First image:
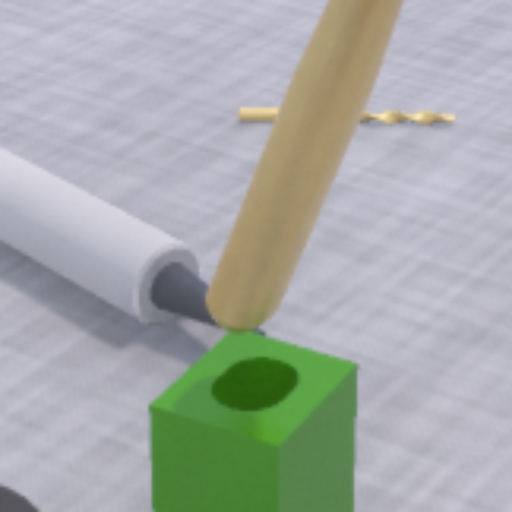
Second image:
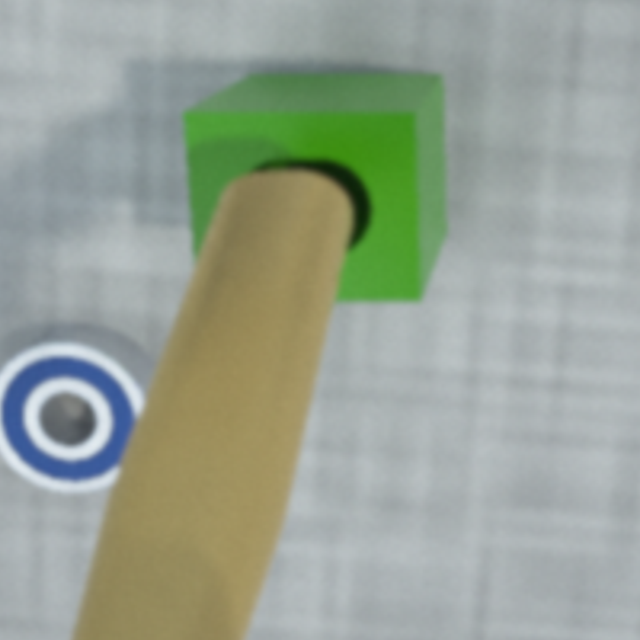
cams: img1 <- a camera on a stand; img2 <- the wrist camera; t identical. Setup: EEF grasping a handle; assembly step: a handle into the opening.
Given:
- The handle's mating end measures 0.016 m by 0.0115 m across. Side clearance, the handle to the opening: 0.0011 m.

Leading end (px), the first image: (236, 317)
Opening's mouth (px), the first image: (255, 383)
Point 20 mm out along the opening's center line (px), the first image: (255, 286)
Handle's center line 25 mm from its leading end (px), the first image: (280, 210)
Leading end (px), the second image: (291, 195)
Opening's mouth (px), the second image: (304, 208)
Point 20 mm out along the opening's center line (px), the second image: (270, 247)
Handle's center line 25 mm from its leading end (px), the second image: (253, 320)
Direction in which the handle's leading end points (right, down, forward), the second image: [-0.02, -0.56, 0.83]
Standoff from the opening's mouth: 12.0 mm
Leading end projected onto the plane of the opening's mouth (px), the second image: (310, 175)
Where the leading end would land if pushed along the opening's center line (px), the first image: (236, 374)

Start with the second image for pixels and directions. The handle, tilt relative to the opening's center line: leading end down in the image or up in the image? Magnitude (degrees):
20° up

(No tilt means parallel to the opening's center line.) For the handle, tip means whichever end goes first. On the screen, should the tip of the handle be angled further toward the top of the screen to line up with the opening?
No

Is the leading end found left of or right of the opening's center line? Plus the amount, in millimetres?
1.0 mm right

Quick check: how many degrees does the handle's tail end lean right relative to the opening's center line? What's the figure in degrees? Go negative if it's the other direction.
+1

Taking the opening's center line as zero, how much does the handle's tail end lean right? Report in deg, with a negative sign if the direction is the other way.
+1

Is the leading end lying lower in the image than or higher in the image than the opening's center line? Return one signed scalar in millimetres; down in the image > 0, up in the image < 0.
-4.5

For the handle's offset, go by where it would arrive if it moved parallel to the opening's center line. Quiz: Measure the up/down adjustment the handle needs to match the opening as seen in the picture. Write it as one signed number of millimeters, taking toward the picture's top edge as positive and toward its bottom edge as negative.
-4.5 mm

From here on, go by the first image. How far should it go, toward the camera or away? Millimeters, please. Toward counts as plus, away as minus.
+3.1 mm

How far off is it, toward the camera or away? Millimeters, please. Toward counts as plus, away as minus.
-3.1 mm
